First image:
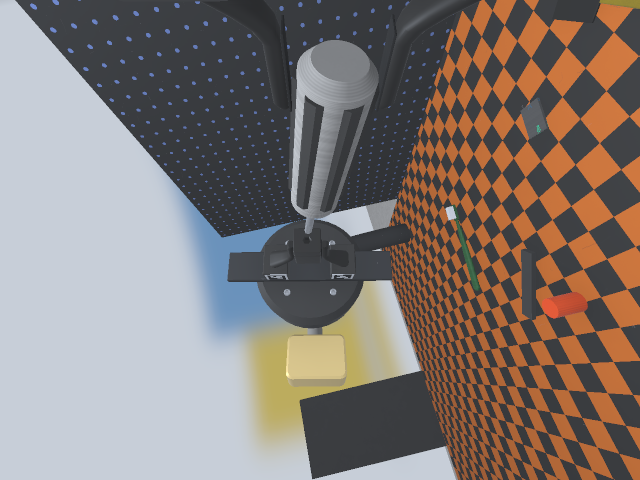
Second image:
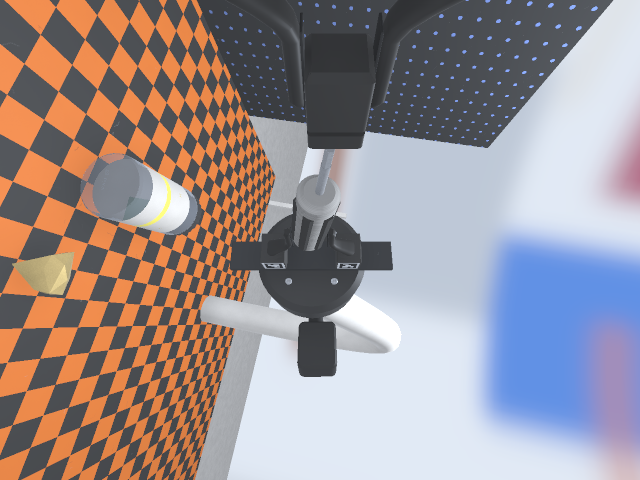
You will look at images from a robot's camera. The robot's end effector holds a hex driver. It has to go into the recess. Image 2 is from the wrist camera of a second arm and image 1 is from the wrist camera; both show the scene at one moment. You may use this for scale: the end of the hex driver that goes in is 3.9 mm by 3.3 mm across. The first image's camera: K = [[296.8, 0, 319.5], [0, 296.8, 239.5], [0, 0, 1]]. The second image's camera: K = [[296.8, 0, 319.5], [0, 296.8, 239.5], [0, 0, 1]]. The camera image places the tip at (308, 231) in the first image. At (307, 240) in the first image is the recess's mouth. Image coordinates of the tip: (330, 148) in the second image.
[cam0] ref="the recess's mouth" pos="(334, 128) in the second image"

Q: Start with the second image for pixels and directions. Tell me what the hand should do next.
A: Tilt the hex driver's back end 7° to the right and 2° toward the viewer, pivoting on its tip. Twist it 13° anticlockwise, as seen from its back end. Shift the hex driver 1 mm to the right and 1 mm toward the viewer. Then guide it straight in.
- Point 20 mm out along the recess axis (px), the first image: (305, 226)
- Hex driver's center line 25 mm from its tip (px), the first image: (312, 208)
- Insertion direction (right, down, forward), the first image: [0.00, 0.34, 0.94]
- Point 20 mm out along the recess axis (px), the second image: (332, 167)
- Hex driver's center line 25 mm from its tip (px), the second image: (321, 184)
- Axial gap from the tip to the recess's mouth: 11 mm
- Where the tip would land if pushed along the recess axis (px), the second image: (331, 125)
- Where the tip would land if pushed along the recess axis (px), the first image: (308, 238)
